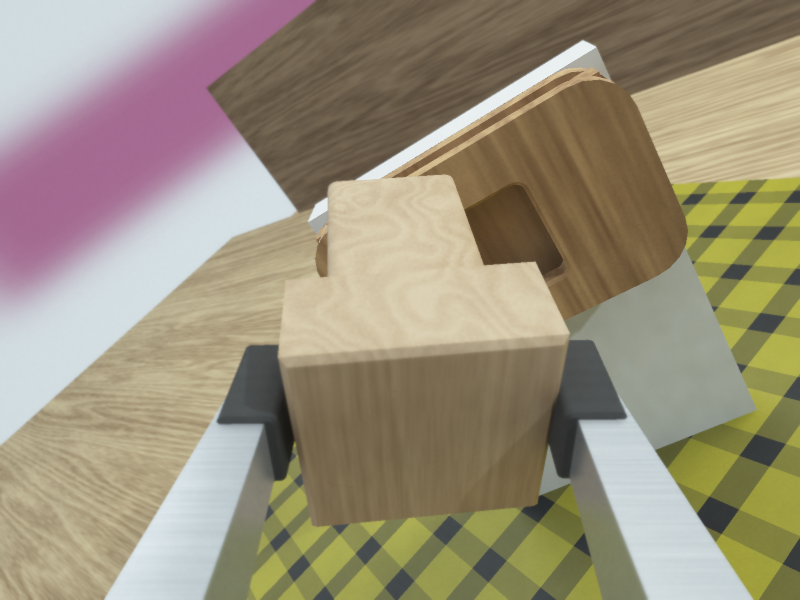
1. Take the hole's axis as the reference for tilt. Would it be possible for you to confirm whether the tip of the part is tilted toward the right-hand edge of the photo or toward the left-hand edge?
It is tilted toward the left-hand edge.

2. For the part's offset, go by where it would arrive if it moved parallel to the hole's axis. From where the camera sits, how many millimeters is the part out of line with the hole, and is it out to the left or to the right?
24 mm, to the left

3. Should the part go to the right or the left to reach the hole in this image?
The right

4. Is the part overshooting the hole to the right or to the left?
left

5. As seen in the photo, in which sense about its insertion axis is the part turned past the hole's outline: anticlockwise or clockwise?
clockwise

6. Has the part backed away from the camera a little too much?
No

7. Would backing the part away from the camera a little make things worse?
No

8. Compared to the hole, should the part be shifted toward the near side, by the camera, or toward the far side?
Toward the far side, 14 mm.

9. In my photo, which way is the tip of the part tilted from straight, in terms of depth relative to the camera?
Toward the camera

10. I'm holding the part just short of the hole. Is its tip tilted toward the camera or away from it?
Toward the camera.

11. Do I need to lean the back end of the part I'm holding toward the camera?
Yes.
